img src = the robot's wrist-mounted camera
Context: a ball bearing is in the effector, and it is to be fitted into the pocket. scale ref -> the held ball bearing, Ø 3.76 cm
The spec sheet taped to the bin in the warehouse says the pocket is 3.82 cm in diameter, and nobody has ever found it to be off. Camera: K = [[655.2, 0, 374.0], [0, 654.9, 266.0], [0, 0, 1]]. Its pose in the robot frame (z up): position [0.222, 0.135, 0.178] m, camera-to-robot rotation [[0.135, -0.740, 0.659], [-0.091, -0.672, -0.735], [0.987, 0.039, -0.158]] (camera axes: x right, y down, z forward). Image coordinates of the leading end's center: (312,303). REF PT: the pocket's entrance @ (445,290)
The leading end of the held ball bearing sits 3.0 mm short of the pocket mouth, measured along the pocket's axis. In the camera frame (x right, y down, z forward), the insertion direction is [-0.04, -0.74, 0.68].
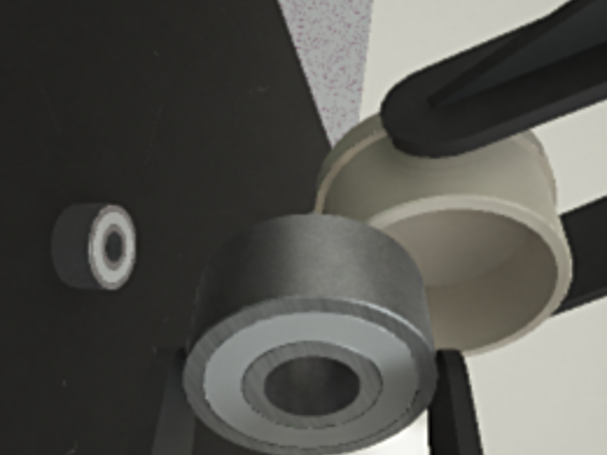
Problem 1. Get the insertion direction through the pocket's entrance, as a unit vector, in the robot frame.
[0.99, 0.00, -0.17]
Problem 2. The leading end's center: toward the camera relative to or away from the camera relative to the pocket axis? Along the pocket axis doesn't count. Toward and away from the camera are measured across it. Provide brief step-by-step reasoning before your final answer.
Leading end at (312,303), pocket at (445,290)
Gap along the axis ≈ 3.0 mm
Pushed straight in, it lands at (313,290)
Its miss has a component of 7.9 px toward the camera
Scale that way ≈ 3.79 px/mm
Offset = 7.9 / 3.79 = 2.1 mm
Answer: Toward
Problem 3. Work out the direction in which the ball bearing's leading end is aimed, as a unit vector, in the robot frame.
[0.97, -0.09, -0.21]
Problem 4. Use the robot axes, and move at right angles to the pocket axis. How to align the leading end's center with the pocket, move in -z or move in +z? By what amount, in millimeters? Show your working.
Move right ≈ 22.6 mm, along [0.17, -0.05, 0.98]
Move away from the camera ≈ 2.1 mm, along [-0.01, -1.00, -0.05]
z: 22.6 × 0.98 + 2.1 × -0.05 = 22.0 mm
Answer: 22.0 mm +z
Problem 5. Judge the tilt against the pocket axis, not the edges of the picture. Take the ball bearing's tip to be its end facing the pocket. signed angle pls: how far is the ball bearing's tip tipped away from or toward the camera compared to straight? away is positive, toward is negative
+6°
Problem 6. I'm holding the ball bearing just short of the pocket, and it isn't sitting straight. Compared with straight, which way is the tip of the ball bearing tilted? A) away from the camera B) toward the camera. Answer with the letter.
A
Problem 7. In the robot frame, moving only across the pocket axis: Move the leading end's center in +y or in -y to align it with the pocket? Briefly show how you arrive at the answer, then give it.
Move right ≈ 22.6 mm, along [0.17, -0.05, 0.98]
Move away from the camera ≈ 2.1 mm, along [-0.01, -1.00, -0.05]
y: 22.6 × -0.05 + 2.1 × -1.0 = -3.2 mm
Answer: -y
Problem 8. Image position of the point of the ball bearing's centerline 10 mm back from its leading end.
(312,349)
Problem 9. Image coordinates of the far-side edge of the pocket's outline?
(442,354)
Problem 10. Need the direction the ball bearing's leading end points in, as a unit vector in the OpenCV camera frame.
[-0.07, -0.66, 0.74]
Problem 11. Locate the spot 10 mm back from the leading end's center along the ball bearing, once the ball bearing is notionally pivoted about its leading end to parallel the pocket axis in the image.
(311,353)
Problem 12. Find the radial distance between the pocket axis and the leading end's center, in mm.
22.7
